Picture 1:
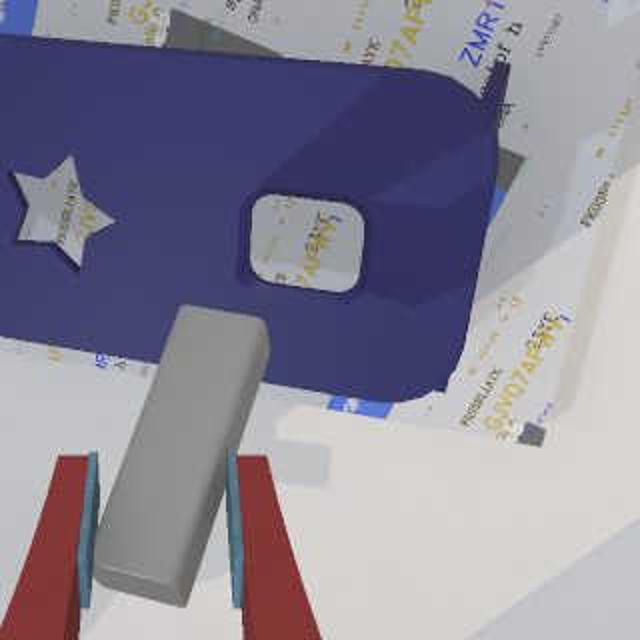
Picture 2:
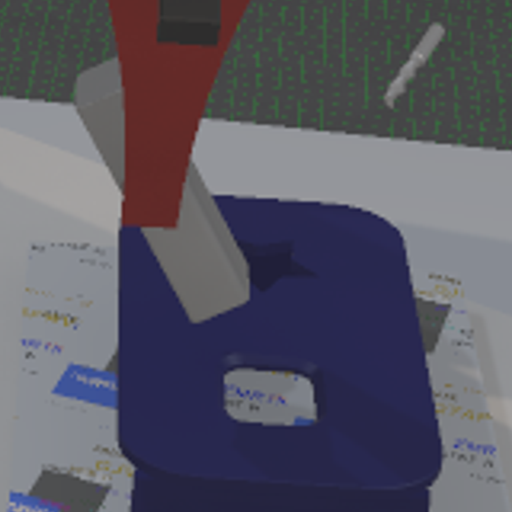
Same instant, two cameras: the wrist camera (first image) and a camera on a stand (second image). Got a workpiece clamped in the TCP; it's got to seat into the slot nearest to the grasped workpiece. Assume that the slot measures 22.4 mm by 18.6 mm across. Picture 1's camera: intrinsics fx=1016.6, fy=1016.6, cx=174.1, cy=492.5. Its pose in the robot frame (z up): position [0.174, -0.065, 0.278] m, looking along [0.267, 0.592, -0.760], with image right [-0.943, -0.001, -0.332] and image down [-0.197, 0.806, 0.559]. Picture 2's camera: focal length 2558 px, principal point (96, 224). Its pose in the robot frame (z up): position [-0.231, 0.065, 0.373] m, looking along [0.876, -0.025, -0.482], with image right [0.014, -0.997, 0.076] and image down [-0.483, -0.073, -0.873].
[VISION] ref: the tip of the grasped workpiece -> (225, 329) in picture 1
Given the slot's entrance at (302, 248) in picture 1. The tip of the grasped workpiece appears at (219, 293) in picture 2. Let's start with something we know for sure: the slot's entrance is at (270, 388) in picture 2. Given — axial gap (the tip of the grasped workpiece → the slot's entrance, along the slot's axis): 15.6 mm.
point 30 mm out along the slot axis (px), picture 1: (261, 314)
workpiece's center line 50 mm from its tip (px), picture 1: (142, 567)
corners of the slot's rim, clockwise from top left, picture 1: (249, 194), (365, 208), (355, 300), (245, 284)
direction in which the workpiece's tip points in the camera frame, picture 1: [0.31, -0.89, 0.35]
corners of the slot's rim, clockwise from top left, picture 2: (224, 356), (312, 362), (319, 422), (227, 415)
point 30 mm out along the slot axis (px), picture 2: (287, 262)
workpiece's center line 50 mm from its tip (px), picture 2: (113, 93)
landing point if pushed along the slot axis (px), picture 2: (212, 357)
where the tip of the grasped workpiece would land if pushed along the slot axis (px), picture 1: (248, 296)
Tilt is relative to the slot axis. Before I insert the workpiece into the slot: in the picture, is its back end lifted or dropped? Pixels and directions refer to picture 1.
Dropped
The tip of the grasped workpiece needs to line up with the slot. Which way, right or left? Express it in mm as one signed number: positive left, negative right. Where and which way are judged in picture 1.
-10
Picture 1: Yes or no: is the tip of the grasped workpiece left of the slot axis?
yes
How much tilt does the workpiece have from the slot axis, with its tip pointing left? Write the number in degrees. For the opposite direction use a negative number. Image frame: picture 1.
-1
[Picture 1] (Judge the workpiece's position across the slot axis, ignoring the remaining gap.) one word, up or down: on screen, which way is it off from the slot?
down
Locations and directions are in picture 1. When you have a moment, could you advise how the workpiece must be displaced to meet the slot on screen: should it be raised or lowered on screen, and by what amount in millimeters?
Raised, 12 mm
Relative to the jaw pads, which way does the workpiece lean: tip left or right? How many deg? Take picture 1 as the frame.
right, 18°
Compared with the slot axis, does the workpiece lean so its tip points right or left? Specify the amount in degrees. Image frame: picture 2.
right, 31°
